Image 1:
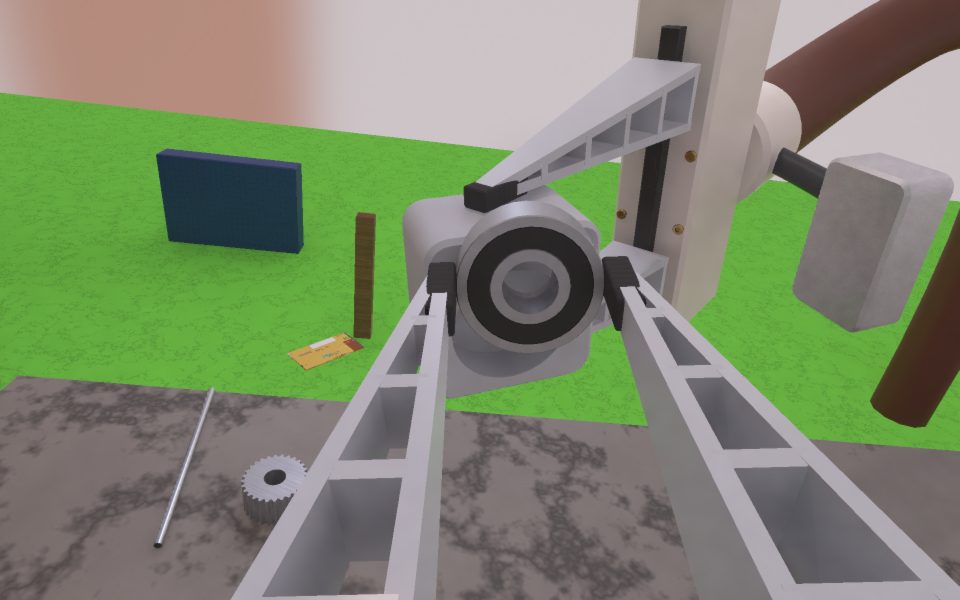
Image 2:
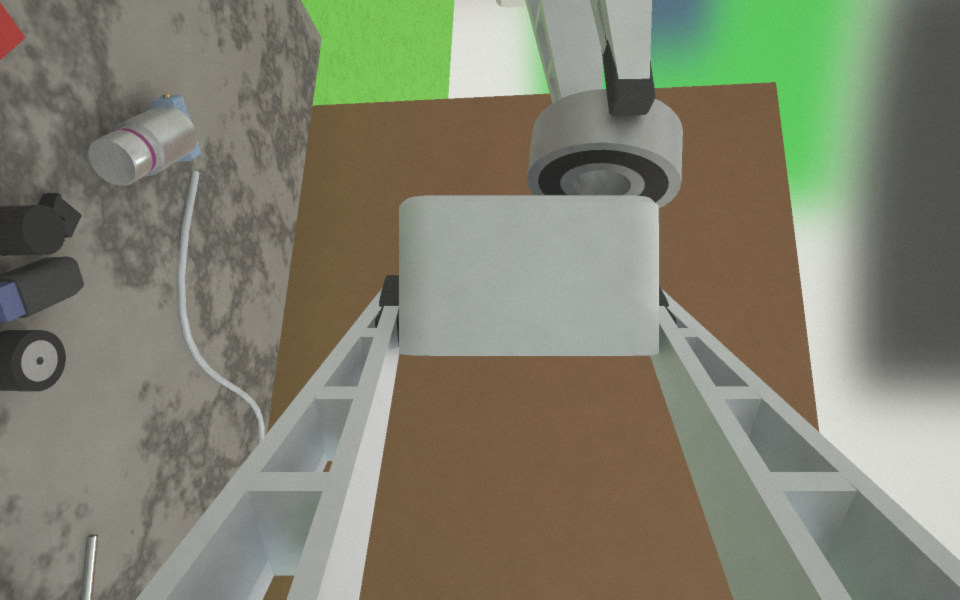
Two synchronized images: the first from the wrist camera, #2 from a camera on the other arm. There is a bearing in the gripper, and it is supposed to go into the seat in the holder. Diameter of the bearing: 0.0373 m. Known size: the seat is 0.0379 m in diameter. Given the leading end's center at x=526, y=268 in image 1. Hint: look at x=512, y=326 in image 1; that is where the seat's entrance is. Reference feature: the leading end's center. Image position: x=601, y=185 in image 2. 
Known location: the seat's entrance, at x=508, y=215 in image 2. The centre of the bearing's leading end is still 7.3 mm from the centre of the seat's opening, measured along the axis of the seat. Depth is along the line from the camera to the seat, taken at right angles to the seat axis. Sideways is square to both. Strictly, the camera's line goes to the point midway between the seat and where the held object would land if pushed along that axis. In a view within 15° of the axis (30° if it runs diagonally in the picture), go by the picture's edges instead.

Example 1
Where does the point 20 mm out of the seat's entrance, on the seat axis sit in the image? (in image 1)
x=537, y=364
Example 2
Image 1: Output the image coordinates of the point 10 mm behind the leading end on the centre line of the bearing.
x=529, y=281
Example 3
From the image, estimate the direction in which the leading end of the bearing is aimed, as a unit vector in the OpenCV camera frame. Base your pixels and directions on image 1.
[0.00, -0.40, 0.92]
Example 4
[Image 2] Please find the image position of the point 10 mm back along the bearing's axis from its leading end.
x=604, y=150
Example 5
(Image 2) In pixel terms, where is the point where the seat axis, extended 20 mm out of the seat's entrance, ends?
x=507, y=135
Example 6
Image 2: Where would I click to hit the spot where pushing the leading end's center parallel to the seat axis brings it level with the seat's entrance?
x=601, y=214
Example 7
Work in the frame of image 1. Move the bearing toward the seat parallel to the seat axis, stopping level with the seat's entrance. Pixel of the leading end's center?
x=517, y=256
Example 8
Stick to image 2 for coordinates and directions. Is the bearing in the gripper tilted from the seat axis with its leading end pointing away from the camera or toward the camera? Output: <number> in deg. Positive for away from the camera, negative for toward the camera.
-18
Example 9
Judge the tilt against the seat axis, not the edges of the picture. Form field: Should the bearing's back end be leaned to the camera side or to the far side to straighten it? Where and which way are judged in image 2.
The back end should be leaned 18° to the camera side.
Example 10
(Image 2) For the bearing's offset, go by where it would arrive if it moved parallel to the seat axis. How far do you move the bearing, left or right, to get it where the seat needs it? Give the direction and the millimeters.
23.1 mm left
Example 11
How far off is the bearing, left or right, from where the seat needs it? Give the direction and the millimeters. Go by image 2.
23.1 mm right
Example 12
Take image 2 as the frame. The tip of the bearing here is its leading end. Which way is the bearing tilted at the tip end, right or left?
Left
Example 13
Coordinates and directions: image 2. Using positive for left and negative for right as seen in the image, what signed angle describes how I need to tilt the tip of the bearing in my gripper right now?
-5°
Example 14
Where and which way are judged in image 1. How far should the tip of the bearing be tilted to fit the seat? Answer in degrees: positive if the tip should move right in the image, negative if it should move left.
-10°
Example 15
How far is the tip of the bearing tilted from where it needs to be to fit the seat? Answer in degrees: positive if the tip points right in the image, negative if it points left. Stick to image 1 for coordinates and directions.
+10°
